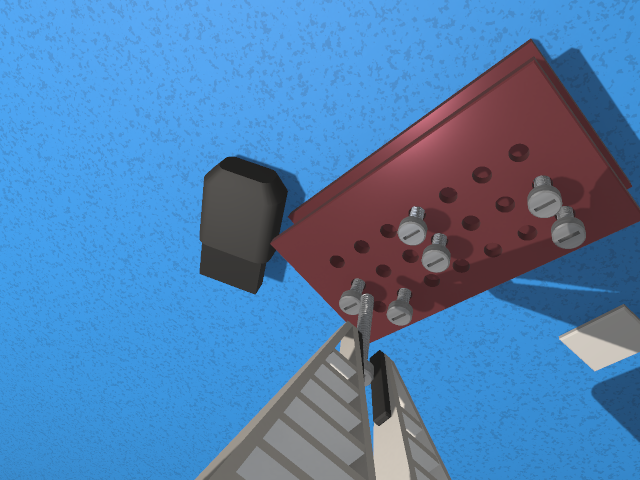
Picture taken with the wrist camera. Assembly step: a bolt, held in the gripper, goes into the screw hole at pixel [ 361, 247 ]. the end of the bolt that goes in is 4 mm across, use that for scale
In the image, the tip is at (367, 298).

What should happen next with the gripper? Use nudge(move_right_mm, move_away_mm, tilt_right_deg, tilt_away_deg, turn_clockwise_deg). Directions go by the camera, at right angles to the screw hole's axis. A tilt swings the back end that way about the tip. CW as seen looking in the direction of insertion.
nudge(-6.8, -5.9, -8, -2, 0)
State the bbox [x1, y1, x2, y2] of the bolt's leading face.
[360, 293, 374, 302]
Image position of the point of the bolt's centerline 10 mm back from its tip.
(364, 323)
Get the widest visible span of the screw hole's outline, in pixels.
16 px
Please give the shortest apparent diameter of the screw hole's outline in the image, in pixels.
13 px
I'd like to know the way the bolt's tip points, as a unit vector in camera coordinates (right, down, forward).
[0.15, -0.61, 0.78]
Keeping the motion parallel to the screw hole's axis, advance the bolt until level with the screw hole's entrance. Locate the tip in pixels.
(377, 268)
